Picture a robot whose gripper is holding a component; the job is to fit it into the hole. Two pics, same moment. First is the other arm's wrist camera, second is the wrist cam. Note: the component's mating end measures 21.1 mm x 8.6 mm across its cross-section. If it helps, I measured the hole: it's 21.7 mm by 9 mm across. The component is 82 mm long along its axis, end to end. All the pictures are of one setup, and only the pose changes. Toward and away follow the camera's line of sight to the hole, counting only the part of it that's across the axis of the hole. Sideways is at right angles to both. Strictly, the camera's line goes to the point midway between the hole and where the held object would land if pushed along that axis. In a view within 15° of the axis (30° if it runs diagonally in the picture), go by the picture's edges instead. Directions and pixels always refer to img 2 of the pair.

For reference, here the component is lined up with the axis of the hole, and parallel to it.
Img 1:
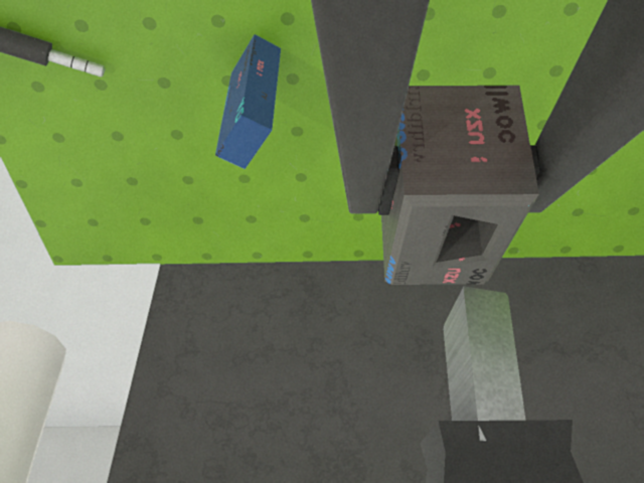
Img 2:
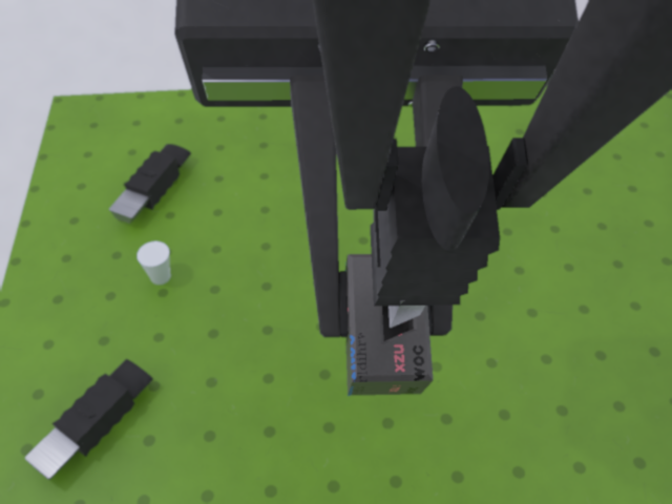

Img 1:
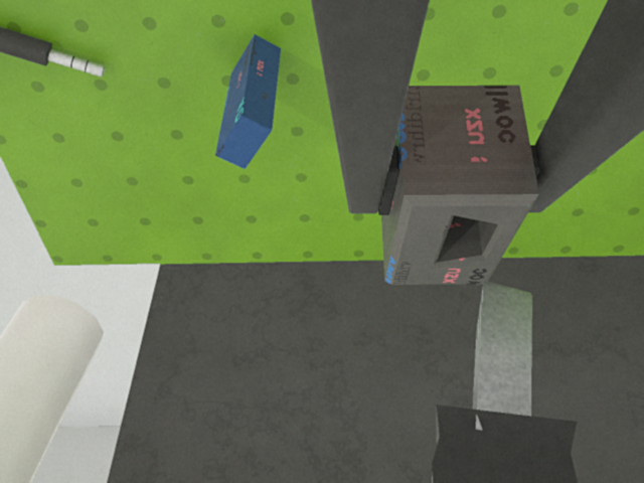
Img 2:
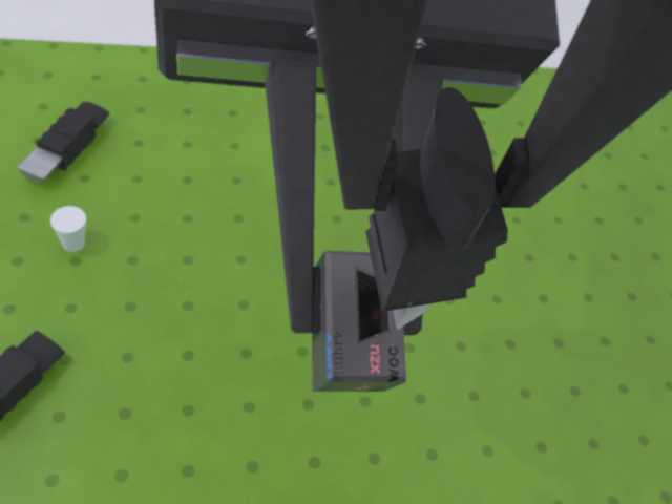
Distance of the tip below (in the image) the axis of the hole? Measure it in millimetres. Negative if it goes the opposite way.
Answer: -1
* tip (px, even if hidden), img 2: (403, 291)
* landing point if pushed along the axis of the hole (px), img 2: (390, 302)
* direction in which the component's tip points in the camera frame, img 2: [-0.03, 0.36, 0.93]
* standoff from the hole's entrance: 13 mm
